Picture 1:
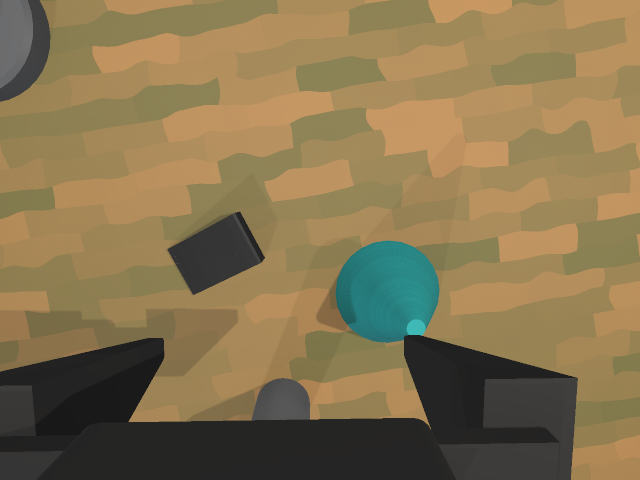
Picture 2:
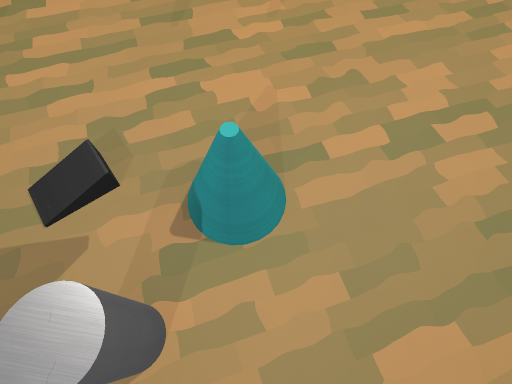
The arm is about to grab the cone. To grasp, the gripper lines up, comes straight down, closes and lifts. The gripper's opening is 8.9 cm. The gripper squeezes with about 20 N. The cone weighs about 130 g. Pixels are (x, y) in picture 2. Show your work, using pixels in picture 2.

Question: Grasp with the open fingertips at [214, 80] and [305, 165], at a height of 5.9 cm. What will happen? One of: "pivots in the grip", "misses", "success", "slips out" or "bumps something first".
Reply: Way in: clear.
Between the pads: nothing. They close 1.0 cm to the side of it.
Answer: misses
